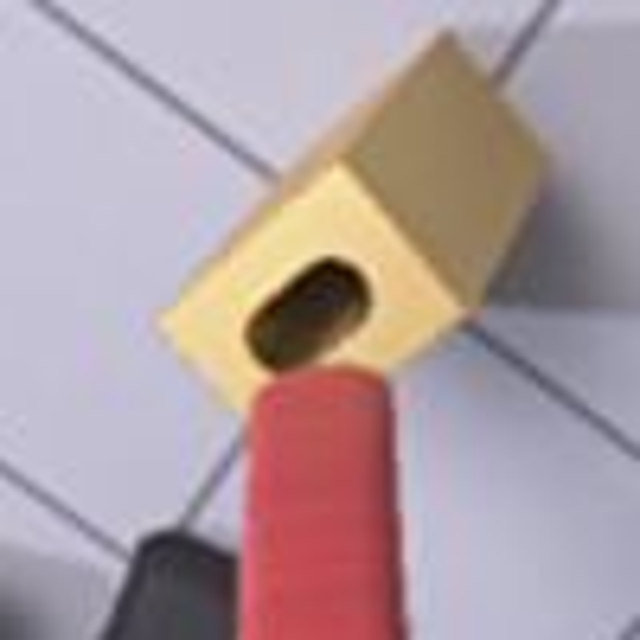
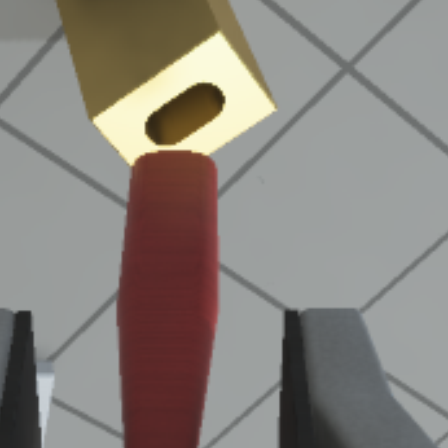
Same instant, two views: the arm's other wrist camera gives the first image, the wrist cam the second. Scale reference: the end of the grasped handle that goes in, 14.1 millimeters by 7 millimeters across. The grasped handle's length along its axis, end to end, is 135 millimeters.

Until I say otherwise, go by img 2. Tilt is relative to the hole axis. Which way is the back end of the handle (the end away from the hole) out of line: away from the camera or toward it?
Toward it
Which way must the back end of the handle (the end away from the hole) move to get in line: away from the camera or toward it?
Away from the camera
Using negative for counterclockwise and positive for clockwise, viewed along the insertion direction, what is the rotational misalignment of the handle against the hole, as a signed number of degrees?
+33.5°
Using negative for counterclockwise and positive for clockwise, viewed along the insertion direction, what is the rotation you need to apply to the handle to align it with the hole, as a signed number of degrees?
-33.5°
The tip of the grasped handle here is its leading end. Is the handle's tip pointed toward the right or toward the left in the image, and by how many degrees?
Toward the right, 8.8°
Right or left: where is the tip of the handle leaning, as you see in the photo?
right
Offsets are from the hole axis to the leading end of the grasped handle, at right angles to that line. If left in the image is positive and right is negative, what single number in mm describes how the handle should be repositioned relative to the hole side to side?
-4.3 mm
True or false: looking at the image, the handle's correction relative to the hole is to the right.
True
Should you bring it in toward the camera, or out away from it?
Out away from it
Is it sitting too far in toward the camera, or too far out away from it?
Too far in toward the camera
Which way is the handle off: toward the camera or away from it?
Toward the camera, 2.9 mm.
